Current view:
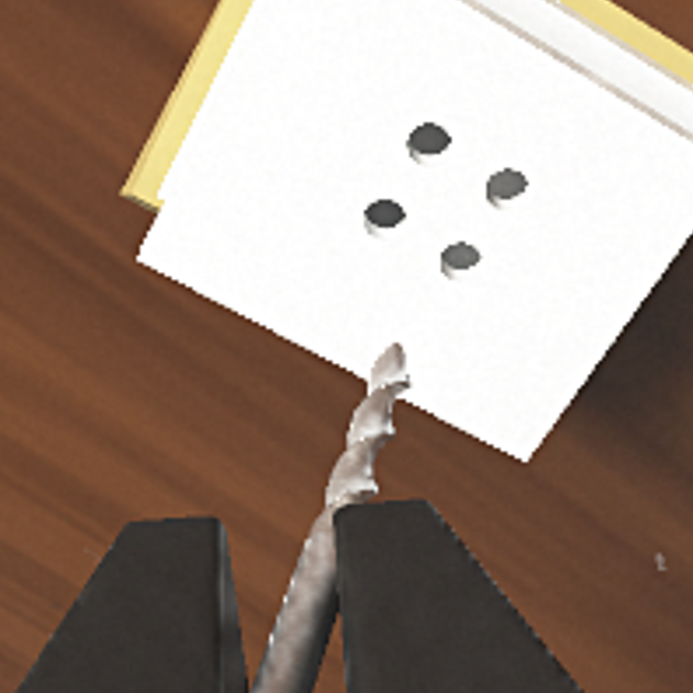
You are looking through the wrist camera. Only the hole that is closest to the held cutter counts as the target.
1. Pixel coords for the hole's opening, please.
(384, 220)
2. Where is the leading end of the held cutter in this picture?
(397, 361)
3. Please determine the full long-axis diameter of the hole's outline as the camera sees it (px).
45
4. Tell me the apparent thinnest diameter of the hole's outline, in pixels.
42
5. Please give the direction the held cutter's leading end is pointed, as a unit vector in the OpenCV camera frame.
[0.13, -0.59, 0.80]
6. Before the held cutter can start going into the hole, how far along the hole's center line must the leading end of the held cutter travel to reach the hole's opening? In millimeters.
24.7 mm
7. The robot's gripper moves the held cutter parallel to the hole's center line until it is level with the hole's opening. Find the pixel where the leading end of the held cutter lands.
(408, 211)
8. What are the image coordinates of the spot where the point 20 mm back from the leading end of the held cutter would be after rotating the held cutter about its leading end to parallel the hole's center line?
(386, 519)
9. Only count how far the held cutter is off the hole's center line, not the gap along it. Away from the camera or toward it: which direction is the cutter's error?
Toward the camera.
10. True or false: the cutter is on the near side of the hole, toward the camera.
True
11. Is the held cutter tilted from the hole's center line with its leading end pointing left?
no
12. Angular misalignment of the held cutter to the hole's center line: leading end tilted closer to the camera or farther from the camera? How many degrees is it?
4 deg farther
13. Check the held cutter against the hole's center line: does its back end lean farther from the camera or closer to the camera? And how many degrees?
4 deg closer
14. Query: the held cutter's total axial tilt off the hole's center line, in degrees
8
